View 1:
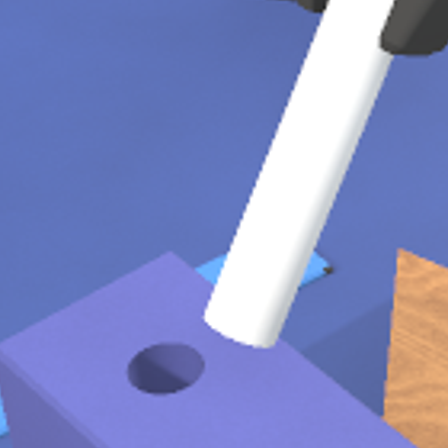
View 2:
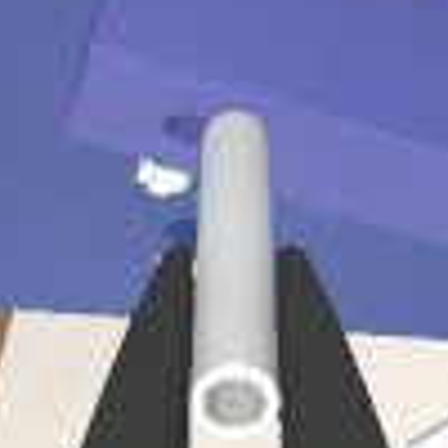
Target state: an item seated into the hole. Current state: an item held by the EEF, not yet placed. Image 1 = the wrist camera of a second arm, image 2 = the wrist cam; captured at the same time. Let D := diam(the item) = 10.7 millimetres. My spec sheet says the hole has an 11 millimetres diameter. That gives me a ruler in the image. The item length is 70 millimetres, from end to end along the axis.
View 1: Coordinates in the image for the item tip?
[239, 329]
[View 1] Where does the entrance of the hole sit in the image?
[165, 368]
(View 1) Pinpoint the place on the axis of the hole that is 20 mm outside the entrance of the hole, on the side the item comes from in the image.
[145, 257]
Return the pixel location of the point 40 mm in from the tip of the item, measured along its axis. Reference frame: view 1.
[345, 66]
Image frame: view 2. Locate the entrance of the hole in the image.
[194, 130]
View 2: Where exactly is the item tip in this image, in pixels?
[234, 141]
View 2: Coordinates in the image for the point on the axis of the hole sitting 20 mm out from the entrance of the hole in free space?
[171, 232]
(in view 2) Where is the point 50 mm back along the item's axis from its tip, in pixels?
[234, 310]
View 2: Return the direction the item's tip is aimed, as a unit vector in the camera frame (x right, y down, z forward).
[0.00, -0.46, 0.89]
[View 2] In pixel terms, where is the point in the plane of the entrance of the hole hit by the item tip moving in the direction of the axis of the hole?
[240, 114]
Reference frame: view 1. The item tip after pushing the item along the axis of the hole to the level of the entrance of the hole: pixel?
[243, 356]
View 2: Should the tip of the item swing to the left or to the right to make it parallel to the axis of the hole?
right
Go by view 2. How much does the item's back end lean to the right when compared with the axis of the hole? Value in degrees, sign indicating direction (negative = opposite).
4
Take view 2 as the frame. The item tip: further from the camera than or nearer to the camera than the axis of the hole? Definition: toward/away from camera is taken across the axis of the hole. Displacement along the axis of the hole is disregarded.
nearer
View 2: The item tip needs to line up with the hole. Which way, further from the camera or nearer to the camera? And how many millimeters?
further, 9 mm
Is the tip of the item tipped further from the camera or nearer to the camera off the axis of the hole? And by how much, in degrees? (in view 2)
further, 35°
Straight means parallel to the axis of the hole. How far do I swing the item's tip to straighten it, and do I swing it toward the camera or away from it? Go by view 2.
35°, toward the camera
